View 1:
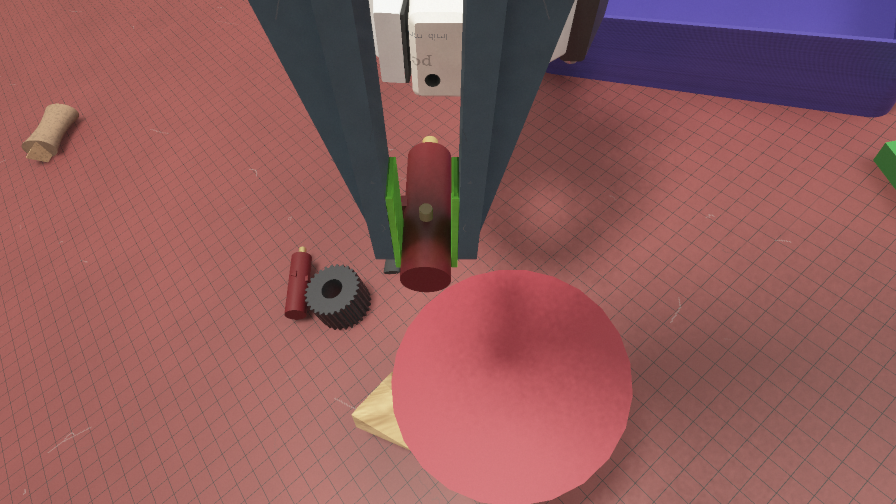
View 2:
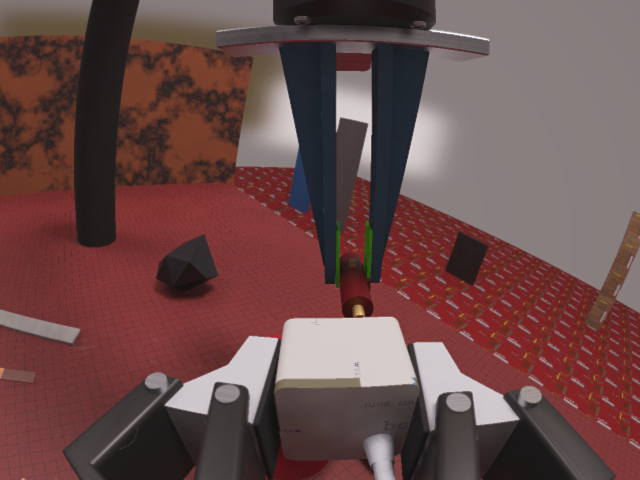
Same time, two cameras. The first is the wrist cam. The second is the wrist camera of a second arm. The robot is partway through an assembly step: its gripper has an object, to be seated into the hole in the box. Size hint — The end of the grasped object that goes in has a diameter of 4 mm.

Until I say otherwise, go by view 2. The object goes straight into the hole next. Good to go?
Yes. It's lined up and straight, so slide it straight in.
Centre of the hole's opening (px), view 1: (432, 80)
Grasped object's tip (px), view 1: (430, 141)
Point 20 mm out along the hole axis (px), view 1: (431, 130)
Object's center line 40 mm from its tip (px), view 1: (425, 276)
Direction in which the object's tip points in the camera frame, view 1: [0.01, -0.83, 0.55]
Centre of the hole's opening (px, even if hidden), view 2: (367, 371)
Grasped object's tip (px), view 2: (359, 319)
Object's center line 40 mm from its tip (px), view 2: (350, 264)
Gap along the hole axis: 24 mm
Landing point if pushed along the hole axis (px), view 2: (368, 371)
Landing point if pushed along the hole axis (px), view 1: (432, 80)
